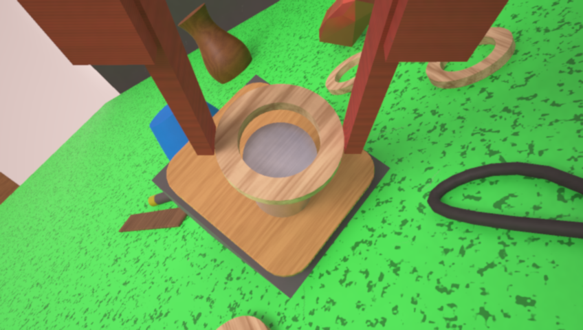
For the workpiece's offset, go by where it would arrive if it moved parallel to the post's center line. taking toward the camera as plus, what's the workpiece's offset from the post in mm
-2.0 mm
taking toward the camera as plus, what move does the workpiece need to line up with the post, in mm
+2.0 mm
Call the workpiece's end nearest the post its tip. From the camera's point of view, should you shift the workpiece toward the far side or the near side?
The near side
